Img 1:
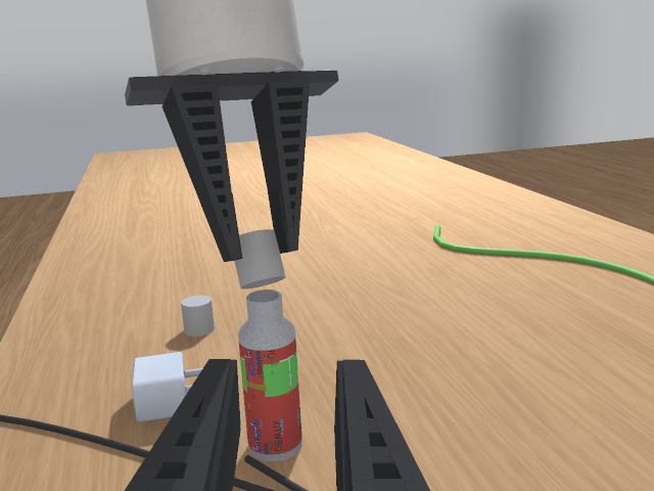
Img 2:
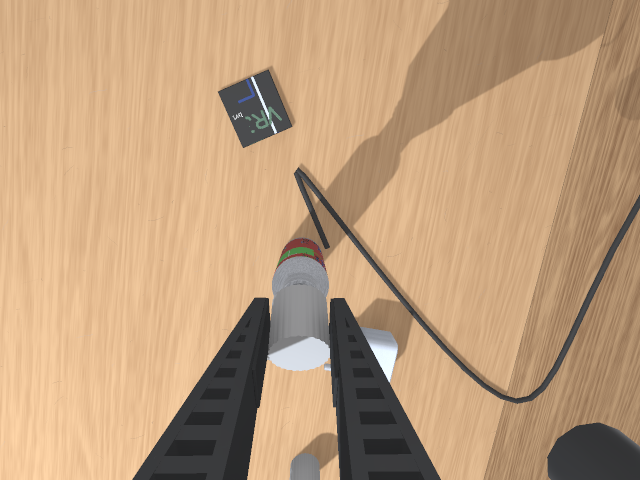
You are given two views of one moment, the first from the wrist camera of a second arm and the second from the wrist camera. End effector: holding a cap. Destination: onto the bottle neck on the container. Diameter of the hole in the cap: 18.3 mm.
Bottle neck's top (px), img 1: (264, 295)
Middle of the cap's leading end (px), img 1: (263, 282)
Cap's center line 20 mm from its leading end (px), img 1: (253, 242)
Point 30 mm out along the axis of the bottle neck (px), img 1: (259, 235)
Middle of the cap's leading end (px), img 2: (299, 303)
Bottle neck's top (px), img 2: (299, 298)
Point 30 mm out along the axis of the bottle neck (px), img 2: (298, 329)
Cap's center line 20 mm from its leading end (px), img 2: (299, 346)
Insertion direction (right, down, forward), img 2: [-0.04, -0.16, 0.99]
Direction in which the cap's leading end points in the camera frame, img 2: [-0.05, -0.63, 0.78]
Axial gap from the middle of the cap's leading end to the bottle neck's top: 7 mm
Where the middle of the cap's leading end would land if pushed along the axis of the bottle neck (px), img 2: (299, 297)
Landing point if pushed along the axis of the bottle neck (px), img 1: (264, 296)
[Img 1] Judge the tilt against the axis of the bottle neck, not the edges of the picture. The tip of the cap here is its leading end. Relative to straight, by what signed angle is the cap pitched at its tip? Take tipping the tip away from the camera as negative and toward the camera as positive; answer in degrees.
+28°
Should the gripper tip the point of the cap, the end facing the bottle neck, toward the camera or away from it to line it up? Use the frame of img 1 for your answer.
Away from it
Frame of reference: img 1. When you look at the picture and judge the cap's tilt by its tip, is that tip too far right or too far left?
The tip is too far right.
